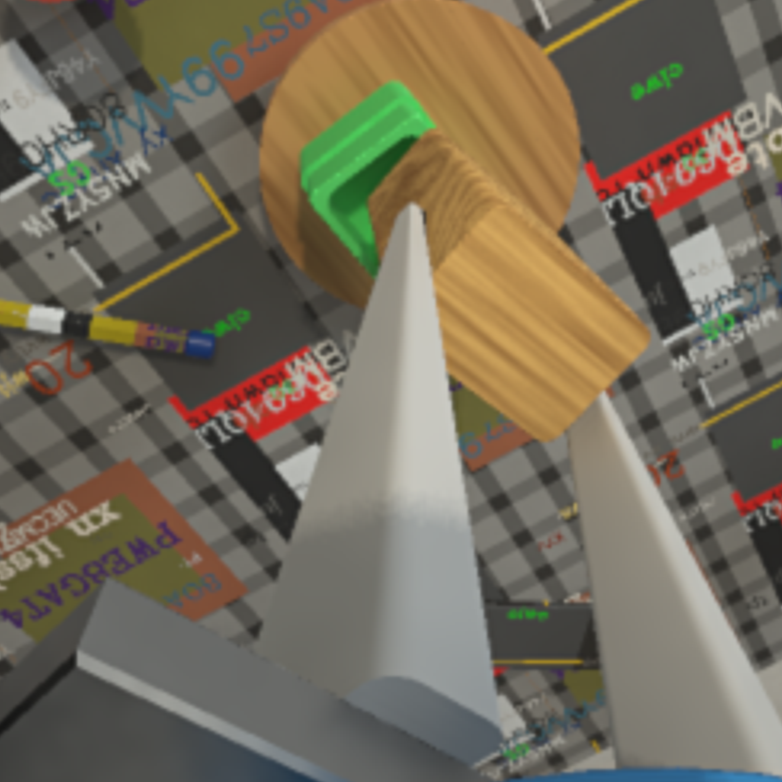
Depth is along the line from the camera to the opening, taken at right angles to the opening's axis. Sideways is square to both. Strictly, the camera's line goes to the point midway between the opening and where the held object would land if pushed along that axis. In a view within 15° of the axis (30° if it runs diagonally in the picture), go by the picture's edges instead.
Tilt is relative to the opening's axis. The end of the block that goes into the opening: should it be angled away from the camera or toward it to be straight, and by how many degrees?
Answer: Toward the camera, 4°
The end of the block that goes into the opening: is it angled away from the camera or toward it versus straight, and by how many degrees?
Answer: Away from the camera, 4°
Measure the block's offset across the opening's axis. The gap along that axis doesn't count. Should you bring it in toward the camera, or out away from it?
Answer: Out away from it
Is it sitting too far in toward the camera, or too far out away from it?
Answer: Too far in toward the camera
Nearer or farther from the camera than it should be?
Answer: nearer
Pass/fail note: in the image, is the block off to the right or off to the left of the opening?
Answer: Off to the right
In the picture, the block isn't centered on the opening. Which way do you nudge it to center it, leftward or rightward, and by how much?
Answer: Leftward, 10.8 mm
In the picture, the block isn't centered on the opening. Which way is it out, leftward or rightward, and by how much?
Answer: Rightward, 10.8 mm
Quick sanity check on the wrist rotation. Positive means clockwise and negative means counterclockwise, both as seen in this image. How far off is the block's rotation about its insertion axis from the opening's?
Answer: -12°
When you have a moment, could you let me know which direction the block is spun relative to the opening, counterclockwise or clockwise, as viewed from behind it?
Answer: Counterclockwise
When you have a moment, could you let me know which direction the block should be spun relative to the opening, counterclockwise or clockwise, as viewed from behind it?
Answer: Clockwise
